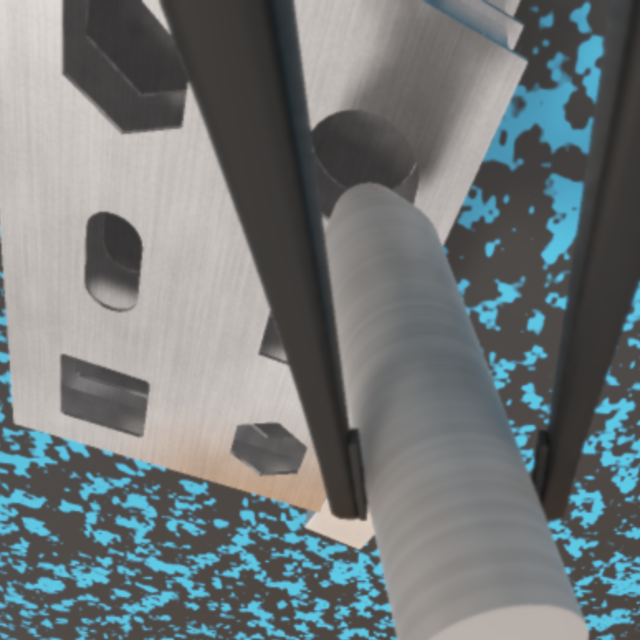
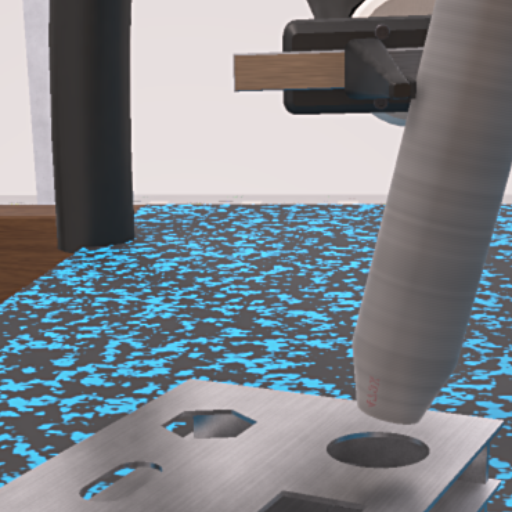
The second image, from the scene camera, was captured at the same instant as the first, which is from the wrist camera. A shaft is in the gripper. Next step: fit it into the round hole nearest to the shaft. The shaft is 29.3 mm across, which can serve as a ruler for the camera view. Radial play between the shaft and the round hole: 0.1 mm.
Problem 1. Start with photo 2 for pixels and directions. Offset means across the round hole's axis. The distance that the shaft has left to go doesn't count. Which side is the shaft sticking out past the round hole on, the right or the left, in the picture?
right
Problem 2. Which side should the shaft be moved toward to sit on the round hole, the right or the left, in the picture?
left
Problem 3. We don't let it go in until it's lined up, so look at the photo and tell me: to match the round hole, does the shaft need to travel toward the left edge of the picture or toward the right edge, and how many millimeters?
Toward the left edge, 2.9 mm
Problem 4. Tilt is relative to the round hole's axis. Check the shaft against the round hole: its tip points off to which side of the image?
Left
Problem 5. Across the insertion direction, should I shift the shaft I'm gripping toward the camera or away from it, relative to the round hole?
I should shift it away from the camera.
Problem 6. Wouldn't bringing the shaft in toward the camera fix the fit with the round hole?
No
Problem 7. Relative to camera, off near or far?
Near
